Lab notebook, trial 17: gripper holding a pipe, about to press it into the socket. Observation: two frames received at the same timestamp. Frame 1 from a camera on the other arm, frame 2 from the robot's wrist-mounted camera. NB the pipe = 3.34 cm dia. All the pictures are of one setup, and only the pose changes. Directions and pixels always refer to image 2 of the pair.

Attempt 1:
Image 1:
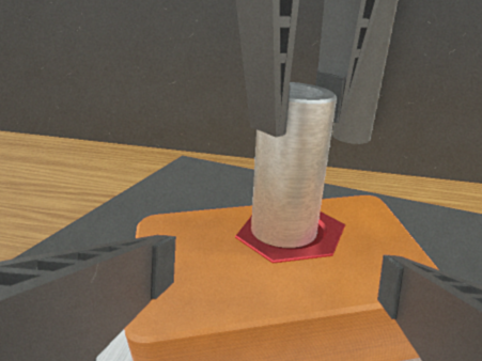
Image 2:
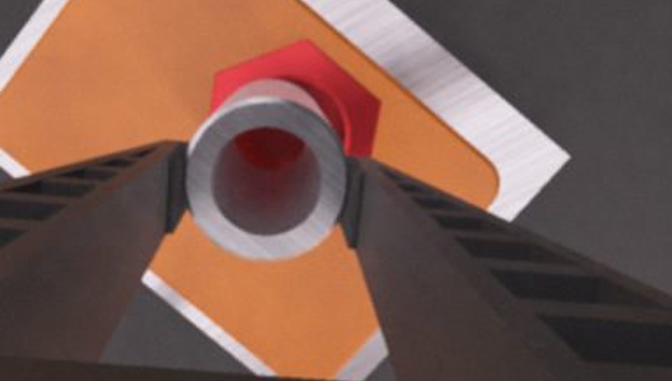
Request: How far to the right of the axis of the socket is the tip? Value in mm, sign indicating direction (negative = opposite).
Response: -5.8

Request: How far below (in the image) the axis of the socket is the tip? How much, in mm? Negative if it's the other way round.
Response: -0.4

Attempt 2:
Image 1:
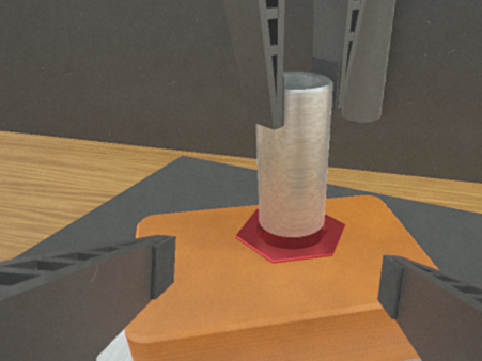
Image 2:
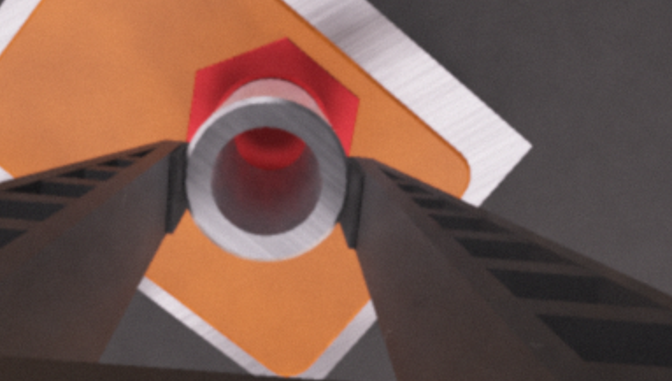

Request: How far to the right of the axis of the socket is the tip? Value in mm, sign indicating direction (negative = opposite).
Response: 0.0

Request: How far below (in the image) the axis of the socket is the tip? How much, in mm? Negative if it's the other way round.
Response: 0.0
